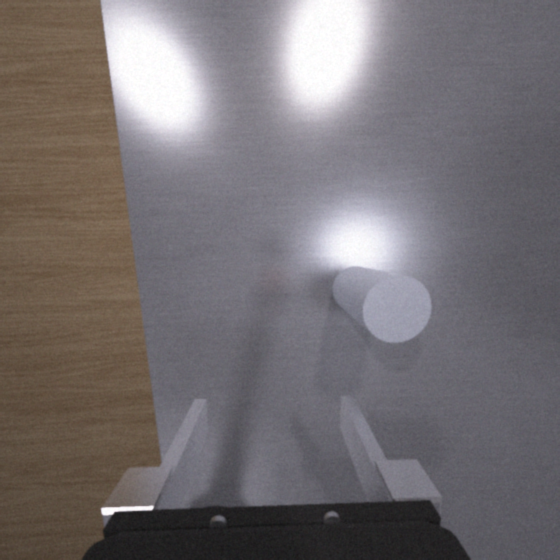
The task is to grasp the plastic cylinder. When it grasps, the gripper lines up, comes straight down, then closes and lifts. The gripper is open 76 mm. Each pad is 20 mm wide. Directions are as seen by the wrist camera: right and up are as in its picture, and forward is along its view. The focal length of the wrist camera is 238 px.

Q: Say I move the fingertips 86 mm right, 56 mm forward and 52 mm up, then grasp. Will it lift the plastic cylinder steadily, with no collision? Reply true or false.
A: true

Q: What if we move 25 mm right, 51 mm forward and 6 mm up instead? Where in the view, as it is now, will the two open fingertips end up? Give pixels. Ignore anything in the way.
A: [259, 369] and [355, 367]

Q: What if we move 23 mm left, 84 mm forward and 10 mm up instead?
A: [210, 352] and [293, 350]
